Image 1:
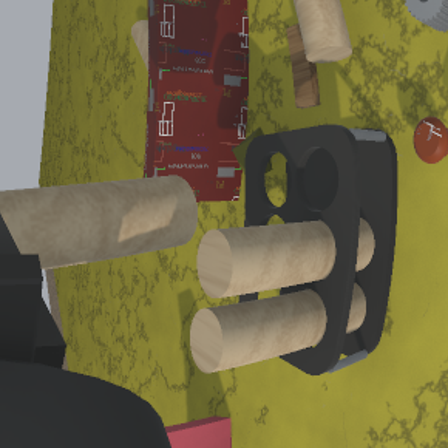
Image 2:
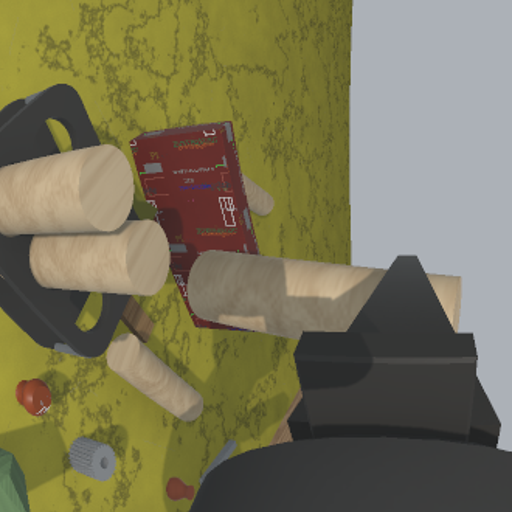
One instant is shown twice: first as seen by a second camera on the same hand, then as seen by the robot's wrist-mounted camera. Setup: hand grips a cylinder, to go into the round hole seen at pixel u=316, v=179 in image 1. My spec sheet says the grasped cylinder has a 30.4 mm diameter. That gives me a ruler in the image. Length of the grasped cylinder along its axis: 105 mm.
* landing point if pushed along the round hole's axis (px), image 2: (82, 278)
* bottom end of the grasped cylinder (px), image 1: (175, 210)
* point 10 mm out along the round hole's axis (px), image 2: (102, 303)
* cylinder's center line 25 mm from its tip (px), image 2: (256, 292)
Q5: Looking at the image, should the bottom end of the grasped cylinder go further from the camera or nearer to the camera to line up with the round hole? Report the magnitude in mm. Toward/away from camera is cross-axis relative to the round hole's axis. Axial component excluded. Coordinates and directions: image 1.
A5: nearer, 6 mm
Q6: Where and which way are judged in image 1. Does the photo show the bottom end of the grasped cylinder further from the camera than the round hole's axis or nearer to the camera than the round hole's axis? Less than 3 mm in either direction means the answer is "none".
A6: further
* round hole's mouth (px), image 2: (90, 302)
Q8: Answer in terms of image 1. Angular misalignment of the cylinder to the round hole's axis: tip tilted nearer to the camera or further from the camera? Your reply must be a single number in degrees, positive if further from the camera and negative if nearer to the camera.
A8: 10.6
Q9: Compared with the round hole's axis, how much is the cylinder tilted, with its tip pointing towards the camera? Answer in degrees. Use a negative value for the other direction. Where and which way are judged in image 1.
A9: -10.6
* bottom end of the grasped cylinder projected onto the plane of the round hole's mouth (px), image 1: (308, 203)
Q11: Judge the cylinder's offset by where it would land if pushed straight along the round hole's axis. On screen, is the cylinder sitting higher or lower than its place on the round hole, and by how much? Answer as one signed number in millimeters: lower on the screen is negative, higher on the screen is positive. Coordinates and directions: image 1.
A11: -12 mm
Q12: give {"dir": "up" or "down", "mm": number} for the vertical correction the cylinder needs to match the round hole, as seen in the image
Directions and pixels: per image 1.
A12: {"dir": "up", "mm": 12}
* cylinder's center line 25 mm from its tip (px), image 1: (127, 217)
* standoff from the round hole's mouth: 84 mm
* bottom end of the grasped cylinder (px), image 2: (210, 285)
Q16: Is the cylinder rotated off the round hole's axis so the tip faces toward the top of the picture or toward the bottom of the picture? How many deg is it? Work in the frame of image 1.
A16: up, 4.7°
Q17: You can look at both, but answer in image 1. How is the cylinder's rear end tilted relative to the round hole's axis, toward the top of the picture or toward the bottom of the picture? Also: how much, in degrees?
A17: down, 4.7°
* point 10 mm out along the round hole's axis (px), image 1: (303, 179)
